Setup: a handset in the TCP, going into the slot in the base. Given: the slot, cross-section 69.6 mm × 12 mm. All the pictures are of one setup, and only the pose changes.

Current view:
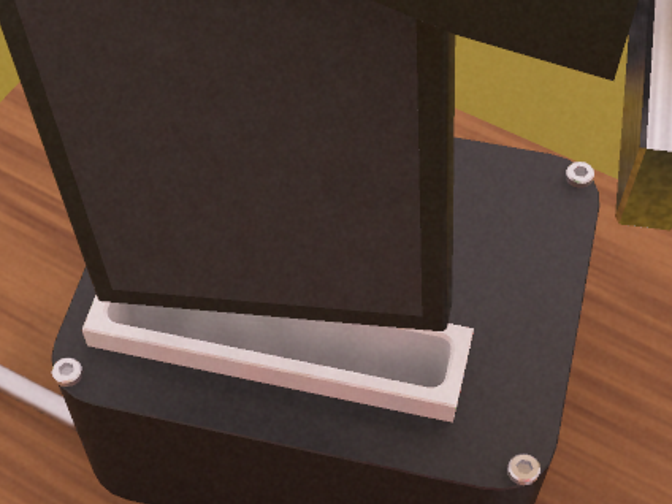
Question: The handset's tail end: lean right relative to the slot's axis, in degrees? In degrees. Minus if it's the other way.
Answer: -4
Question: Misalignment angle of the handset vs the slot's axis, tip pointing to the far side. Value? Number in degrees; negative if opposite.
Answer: -9
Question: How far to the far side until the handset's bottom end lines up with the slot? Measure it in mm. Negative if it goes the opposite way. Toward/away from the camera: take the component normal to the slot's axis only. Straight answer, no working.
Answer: +5.2
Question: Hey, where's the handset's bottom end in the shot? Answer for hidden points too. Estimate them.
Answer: [271, 304]
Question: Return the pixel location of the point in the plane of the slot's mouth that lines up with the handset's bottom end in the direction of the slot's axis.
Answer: [274, 350]

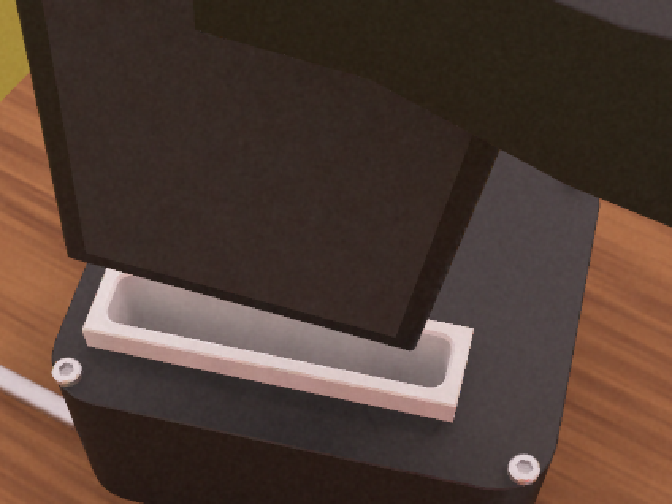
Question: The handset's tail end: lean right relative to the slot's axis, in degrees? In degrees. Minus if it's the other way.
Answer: +5
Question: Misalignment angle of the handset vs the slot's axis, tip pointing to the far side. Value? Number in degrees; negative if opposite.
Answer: +8
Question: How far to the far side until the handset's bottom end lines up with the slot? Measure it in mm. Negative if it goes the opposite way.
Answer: +2.7
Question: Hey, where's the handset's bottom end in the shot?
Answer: [245, 288]
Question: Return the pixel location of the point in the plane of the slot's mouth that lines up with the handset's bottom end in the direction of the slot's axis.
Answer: [250, 341]

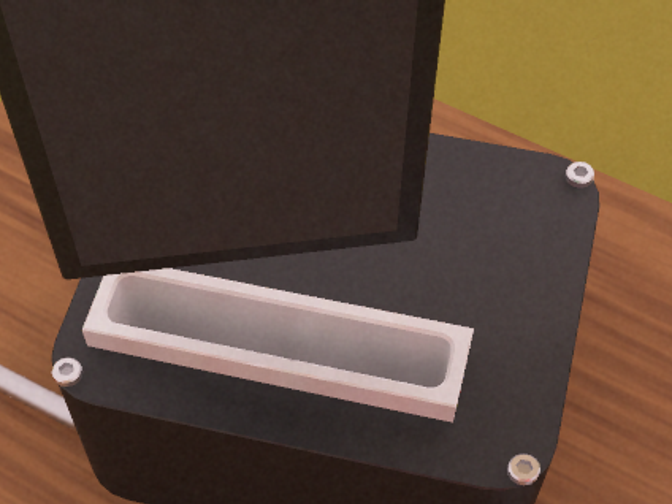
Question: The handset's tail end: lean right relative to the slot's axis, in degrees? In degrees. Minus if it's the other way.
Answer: 0
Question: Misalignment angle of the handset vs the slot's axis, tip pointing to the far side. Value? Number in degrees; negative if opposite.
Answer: 0
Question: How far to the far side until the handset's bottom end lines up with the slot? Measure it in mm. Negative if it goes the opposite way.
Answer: -6.2
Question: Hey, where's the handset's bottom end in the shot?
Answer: [239, 246]
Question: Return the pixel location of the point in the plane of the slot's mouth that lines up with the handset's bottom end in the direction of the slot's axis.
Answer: [245, 305]

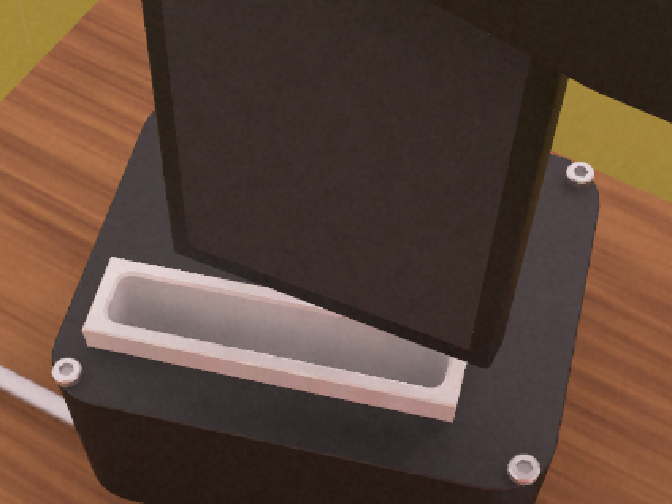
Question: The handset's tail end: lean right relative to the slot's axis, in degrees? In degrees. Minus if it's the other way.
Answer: +1
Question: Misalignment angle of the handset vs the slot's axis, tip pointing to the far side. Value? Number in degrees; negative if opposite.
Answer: -6
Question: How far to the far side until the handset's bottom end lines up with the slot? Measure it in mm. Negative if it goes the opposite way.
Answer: +0.4
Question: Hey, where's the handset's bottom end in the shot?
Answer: [333, 298]
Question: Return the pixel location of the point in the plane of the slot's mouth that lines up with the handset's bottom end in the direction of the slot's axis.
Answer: [332, 328]
